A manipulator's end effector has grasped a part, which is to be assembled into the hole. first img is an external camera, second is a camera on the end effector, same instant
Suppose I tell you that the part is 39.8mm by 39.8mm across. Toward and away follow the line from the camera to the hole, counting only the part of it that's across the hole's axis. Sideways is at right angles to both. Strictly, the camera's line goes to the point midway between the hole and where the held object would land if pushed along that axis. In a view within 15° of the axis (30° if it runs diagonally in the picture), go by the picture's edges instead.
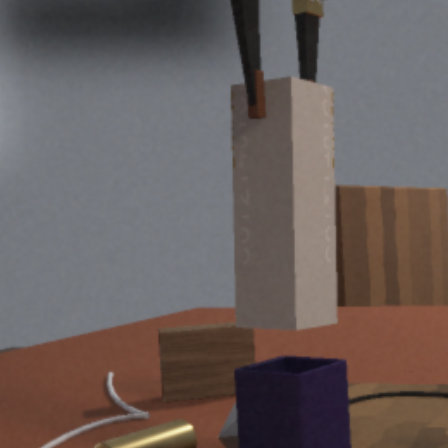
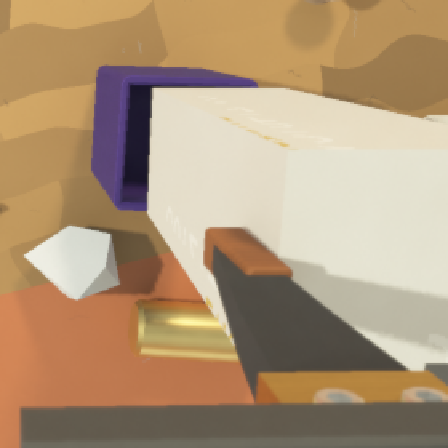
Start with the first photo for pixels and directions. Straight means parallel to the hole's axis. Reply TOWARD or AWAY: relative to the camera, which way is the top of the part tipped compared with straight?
AWAY
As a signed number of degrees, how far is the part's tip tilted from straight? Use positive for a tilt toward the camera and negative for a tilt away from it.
+2°
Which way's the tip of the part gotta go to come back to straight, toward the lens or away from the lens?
Away
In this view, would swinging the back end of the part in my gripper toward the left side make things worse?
No
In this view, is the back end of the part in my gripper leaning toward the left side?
No
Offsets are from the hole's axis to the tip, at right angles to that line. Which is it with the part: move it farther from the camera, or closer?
Move it farther from the camera, 3.8 mm.
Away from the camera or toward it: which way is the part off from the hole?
toward
